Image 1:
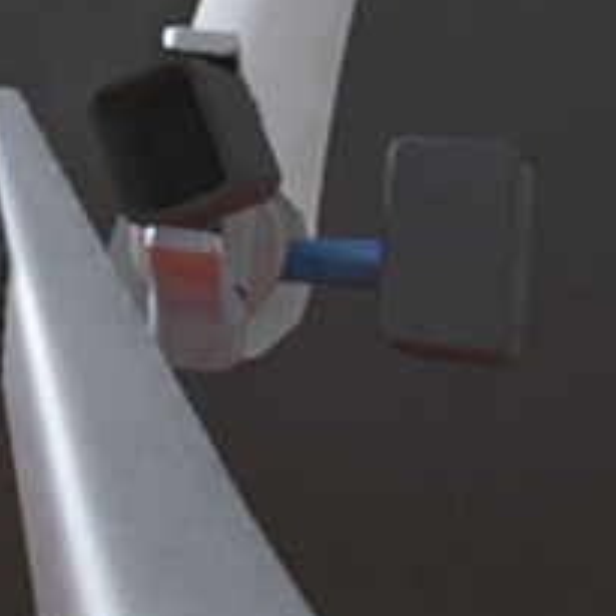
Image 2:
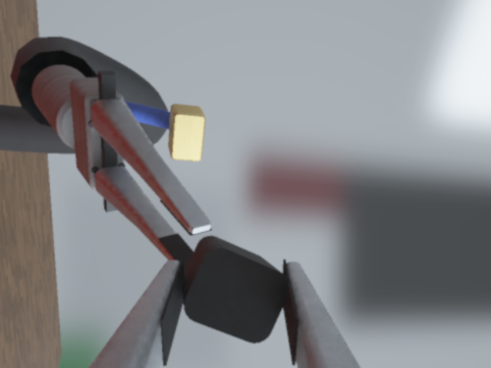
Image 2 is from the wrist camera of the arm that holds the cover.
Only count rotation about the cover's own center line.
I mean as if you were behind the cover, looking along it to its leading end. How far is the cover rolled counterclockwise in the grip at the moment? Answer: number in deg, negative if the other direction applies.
-24
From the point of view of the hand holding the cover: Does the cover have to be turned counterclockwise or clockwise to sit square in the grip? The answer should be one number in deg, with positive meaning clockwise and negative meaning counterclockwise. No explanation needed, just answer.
-24
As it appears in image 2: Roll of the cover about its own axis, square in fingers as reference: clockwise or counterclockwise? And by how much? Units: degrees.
Clockwise, 24 degrees
